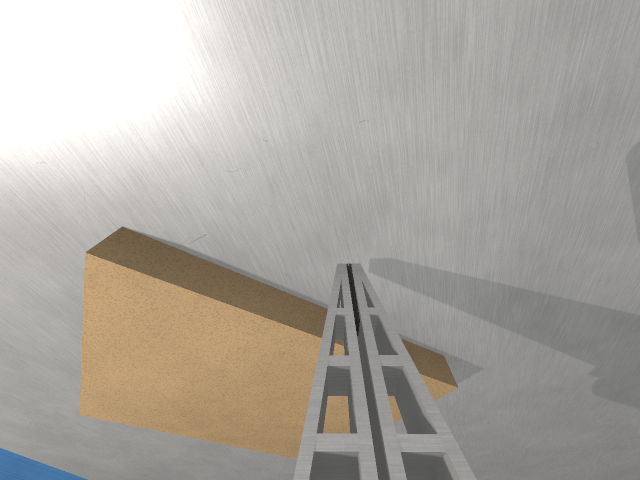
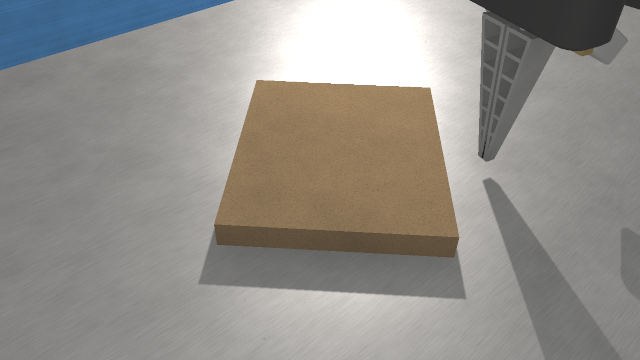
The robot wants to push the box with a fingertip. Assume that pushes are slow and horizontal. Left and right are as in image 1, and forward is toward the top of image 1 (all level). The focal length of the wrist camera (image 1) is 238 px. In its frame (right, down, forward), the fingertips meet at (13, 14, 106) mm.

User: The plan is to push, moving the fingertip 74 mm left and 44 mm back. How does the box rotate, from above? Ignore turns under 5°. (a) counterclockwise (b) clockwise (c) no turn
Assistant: a

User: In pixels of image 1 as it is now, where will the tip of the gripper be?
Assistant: (208, 330)

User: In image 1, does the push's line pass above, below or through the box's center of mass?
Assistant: Above it

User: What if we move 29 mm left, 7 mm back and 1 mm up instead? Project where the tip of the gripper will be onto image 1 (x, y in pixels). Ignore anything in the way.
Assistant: (285, 282)

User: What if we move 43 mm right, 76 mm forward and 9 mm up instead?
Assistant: (551, 54)

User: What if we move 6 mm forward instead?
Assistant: (349, 259)

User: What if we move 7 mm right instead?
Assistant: (363, 271)
